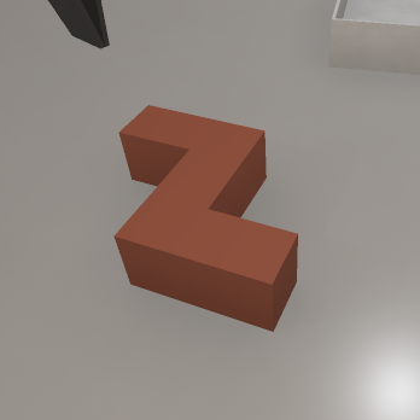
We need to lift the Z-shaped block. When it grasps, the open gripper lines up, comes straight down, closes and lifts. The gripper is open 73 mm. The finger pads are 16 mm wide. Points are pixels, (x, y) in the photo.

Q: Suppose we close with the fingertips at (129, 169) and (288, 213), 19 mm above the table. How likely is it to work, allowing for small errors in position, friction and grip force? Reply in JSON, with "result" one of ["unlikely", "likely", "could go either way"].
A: {"result": "likely"}
